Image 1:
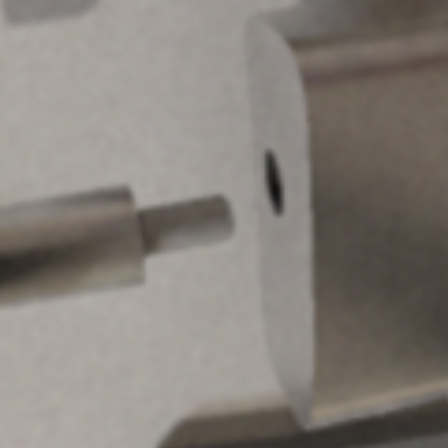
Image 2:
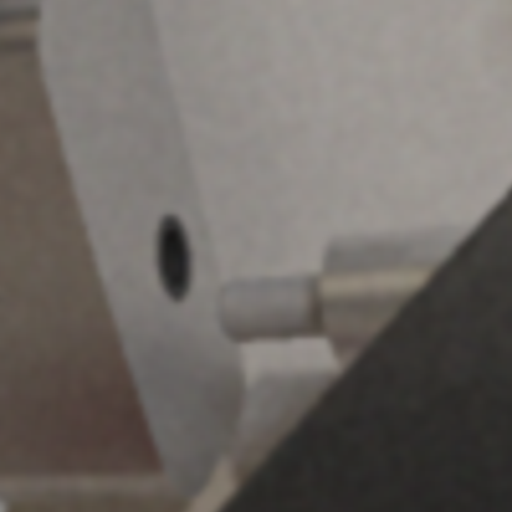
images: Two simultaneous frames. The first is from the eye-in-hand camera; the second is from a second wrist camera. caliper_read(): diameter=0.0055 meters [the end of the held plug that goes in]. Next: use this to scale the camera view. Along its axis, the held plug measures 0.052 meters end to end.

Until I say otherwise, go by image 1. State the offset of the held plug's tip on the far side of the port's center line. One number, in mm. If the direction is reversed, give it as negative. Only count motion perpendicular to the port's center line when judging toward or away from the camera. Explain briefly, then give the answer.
Image 1: tip at [230, 216], port at [274, 183]
Image 2: tip at [225, 311], port at [174, 257]
Let g be the gap along the axis, d the offset away from image 1's camera, and s the offset downward in image 1
s ≈ 2.9 mm
In image 1 it looks 5.5 mm out along the axis: 0.97 g + 0.24 d = 5.5
In image 2 it looks 5.1 mm across the axis (down is positive): -0.78 d - 0.63 s = 5.1
Solving: g = 7.9 mm, d = -8.9 mm
Final answer: -8.9
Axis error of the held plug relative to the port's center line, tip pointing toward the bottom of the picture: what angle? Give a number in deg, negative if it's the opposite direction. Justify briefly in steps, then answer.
Tip at [230, 216]
20 mm back along its center line: [56, 247]
If it were straight, that would be at [55, 246]
The difference has a component of 1.2 px toward the bottom of the picture
At about 8.98 px/mm, that's 1.2 / 8.98 = 0.1 mm
Its tail end leans asin(0.1 / 20) = 0° that way
Final answer: 0
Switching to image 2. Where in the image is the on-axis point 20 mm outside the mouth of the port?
[375, 239]
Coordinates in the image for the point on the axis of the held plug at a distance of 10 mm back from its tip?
[332, 304]
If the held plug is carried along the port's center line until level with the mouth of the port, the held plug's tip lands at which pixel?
[144, 317]
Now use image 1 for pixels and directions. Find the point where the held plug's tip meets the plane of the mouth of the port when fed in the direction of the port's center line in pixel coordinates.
[296, 204]
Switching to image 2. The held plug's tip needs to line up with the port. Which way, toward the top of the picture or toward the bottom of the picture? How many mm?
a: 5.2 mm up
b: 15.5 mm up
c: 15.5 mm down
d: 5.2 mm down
a
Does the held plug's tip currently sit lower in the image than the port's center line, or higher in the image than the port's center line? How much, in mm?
5.2 mm lower
